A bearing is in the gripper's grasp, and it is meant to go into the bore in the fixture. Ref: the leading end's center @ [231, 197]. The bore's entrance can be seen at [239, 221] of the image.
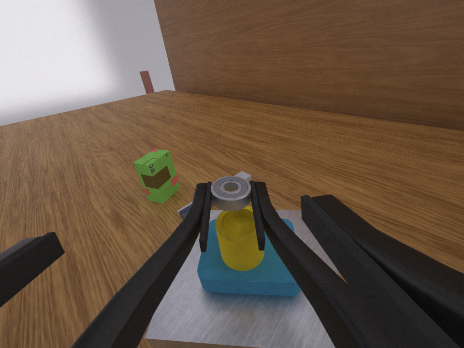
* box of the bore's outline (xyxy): [221, 208, 258, 236]
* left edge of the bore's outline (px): [221, 223]
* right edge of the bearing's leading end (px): [250, 196]
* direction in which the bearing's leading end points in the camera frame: [0.02, 0.84, 0.55]
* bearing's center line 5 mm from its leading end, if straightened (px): [230, 190]
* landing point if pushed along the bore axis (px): [233, 218]
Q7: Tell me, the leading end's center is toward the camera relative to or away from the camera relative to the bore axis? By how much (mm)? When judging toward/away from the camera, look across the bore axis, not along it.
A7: 3 mm away
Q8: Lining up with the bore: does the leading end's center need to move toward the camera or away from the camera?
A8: toward
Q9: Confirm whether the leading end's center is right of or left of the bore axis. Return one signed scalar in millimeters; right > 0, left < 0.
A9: -3
